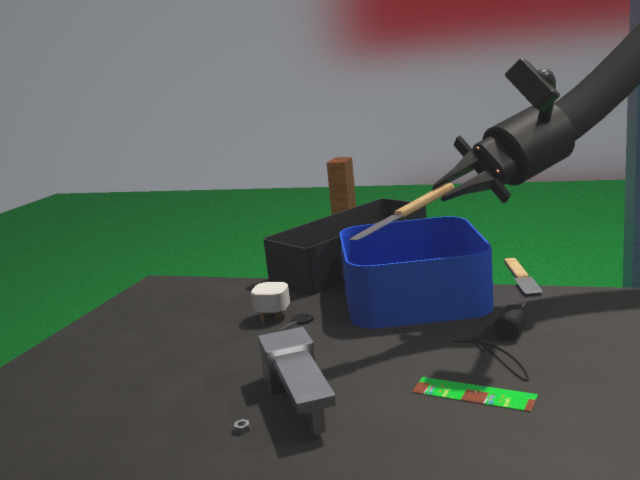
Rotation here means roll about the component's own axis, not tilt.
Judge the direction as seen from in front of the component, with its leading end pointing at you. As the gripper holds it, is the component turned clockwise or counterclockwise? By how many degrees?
Clockwise, 31 deg
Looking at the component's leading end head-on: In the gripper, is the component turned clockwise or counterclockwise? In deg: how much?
Clockwise, 31 deg
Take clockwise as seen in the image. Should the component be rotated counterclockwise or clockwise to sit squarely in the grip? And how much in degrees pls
Counterclockwise, 31 deg
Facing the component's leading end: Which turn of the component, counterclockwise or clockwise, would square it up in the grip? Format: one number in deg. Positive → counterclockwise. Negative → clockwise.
31
